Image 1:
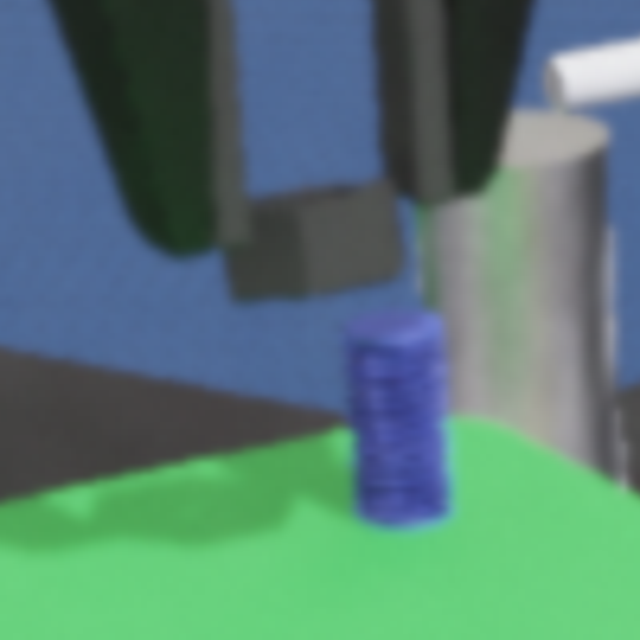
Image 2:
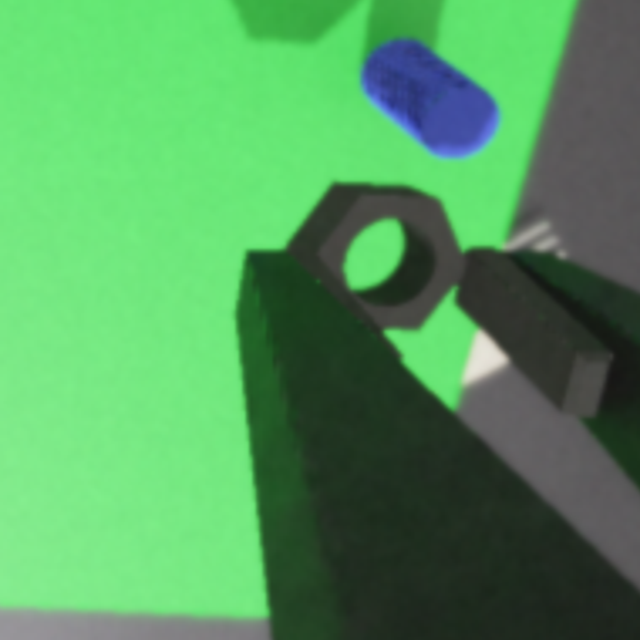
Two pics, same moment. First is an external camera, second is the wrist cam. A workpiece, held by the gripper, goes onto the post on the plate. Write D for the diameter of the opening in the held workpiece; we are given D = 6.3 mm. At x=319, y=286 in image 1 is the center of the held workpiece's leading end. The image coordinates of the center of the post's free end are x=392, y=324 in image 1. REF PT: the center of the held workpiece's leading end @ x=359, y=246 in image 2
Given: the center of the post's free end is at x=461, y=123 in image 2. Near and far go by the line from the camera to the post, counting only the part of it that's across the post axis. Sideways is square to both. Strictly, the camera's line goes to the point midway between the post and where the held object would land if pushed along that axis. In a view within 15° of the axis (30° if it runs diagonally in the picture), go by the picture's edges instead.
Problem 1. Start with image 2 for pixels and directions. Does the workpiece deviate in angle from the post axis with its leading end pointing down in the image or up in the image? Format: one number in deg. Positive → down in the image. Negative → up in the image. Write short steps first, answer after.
Leading end at x=359, y=246
10 mm back along its center line: x=424, y=281
If it were straight, that would be at x=418, y=309
The difference has a component of 24.9 px up in the image
At about 15.62 px/mm, that's 24.9 / 15.62 = 1.6 mm
Its back end leans asin(1.6 / 10) = 9° that way, so its leading end points down in the image
Final answer: +9

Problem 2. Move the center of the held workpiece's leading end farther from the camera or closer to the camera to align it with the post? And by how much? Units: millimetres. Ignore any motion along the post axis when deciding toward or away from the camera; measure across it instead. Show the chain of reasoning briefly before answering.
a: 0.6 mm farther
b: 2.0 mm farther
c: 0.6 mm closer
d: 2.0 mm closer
Image 2: leading end at x=359, y=246, post at x=461, y=123
Image 1: leading end at x=319, y=286, post at x=392, y=324
Let g be the gap along the axis, d the offset away from image 2's camera, and s the offset downward in image 2
s ≈ 11.1 mm
In image 2 it looks 0.9 mm out along the axis: 0.55 g + 0.83 d - 0.06 s = 0.9
In image 1 it looks 2.3 mm out along the axis: 0.95 g - 0.06 d - 0.3 s = 2.3
Solving: g = 5.8 mm, d = -2.0 mm
Final answer: b

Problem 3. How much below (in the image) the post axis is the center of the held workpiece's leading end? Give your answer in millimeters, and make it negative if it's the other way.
+11.1

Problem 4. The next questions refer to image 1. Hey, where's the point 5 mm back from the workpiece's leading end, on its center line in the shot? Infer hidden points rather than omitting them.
x=305, y=198

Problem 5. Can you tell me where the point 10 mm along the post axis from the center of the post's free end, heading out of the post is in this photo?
x=381, y=157

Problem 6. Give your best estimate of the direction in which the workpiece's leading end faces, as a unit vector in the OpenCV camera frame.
[0.13, 0.97, 0.20]

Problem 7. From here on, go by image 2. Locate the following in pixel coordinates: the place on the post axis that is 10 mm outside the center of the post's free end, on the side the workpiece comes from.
x=527, y=176

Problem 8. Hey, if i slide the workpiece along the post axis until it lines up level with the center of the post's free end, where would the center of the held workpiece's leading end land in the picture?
x=328, y=214

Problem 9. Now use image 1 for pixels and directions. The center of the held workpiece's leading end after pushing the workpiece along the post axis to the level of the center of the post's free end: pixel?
x=326, y=385

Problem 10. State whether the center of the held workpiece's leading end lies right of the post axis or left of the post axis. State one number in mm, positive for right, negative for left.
-3.9
